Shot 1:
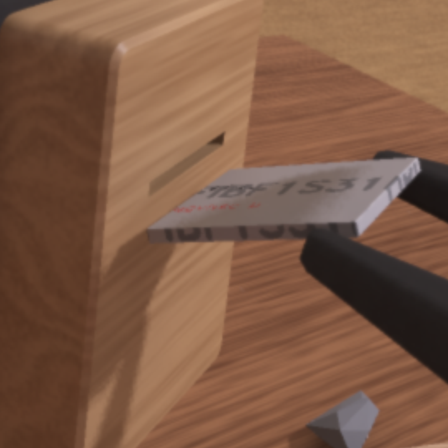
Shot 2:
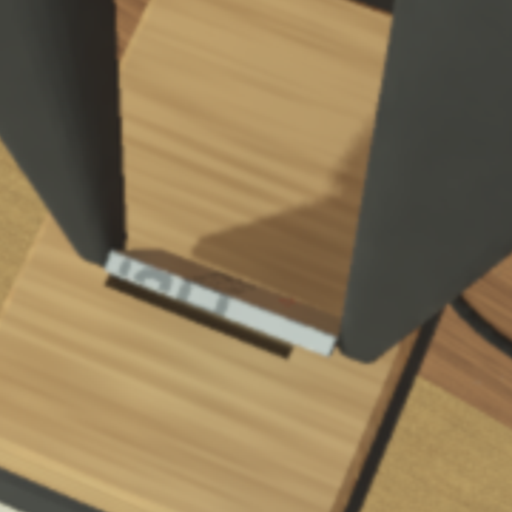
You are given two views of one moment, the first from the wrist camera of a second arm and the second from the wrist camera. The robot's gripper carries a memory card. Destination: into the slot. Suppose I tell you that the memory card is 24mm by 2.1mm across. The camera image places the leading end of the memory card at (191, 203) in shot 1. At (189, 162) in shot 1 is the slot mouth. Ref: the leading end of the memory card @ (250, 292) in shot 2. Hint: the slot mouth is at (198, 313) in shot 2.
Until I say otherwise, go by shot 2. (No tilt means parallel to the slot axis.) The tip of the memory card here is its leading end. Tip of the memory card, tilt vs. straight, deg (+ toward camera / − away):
-19°

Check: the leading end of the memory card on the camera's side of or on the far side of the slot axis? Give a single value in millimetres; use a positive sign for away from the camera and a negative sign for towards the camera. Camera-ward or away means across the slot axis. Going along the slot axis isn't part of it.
1

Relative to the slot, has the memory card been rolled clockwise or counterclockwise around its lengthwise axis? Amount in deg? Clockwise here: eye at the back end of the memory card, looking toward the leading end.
Counterclockwise, 1°

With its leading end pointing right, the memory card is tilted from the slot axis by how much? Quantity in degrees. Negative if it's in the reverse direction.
7

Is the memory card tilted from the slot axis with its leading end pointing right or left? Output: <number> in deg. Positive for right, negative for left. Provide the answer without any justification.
7

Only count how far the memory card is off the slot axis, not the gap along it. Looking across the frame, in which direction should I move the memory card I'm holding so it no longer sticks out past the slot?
To the left.
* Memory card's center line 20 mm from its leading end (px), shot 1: (311, 198)
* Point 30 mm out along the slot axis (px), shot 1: (374, 216)
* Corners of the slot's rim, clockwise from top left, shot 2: (111, 268), (295, 342), (288, 360), (103, 285)
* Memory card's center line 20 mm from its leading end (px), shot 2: (232, 299)
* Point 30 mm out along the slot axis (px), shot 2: (185, 227)
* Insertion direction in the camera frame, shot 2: [0.04, 0.24, 0.97]
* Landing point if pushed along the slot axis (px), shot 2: (250, 301)
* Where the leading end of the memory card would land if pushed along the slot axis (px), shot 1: (170, 197)

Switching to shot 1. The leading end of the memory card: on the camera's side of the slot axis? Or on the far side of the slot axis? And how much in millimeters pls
Camera's side, 3 mm

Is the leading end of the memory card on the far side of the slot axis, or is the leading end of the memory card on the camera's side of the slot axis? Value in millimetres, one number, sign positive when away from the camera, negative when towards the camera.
-3

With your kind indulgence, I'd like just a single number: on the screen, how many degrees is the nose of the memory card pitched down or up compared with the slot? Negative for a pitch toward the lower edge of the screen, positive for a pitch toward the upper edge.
-16°

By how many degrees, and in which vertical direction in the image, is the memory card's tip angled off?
16° down
